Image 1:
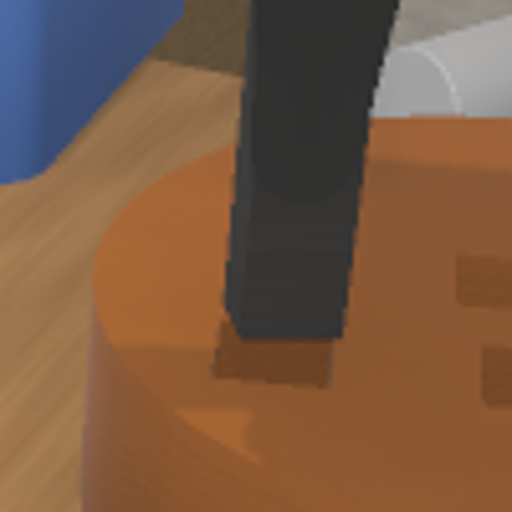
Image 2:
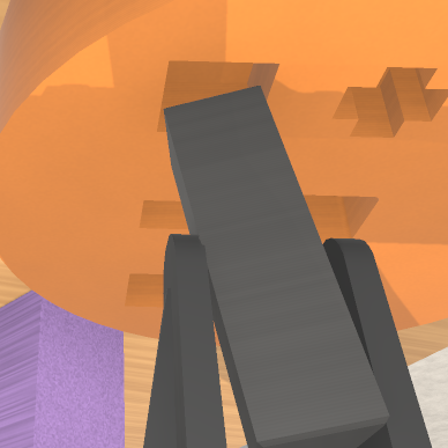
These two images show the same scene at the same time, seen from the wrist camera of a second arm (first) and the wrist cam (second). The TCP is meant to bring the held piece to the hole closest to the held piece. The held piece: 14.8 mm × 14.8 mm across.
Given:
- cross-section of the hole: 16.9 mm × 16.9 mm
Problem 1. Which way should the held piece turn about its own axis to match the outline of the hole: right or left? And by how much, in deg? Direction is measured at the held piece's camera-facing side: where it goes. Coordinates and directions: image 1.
12 degrees left
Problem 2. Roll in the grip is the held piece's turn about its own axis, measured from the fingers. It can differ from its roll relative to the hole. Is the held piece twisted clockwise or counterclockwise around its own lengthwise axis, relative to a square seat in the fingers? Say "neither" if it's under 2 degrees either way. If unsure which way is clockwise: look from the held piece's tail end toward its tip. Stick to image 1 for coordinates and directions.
Counterclockwise
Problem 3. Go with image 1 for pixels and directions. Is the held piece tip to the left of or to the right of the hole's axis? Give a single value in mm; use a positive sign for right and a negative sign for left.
0
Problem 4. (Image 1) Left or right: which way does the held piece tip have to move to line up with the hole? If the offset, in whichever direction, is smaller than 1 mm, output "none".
none
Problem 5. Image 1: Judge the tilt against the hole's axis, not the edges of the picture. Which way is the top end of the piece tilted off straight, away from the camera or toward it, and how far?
Away from the camera, 9 degrees
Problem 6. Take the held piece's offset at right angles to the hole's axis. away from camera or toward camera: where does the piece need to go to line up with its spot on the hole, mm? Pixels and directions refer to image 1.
away from camera, 1 mm
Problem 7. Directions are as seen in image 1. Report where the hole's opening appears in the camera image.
(274, 353)
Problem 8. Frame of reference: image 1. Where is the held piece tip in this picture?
(281, 324)
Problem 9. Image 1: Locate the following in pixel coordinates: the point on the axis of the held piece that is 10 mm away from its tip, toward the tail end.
(288, 253)
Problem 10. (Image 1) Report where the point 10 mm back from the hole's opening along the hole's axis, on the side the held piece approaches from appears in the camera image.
(283, 290)
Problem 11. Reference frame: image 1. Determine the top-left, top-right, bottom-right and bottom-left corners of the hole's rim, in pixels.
(220, 320), (334, 331), (330, 389), (211, 377)
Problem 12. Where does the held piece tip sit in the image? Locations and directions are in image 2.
(212, 125)
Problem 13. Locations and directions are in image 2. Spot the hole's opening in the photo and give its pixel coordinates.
(214, 99)
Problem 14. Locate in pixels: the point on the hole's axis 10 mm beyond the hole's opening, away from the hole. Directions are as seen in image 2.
(219, 148)
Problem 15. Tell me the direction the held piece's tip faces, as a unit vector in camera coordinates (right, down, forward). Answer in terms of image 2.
[-0.14, -0.83, 0.53]
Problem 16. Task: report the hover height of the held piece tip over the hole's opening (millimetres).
5
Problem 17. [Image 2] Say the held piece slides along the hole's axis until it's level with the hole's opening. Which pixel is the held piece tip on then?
(209, 101)
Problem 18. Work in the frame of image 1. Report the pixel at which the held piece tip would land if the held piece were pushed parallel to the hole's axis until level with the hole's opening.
(276, 356)
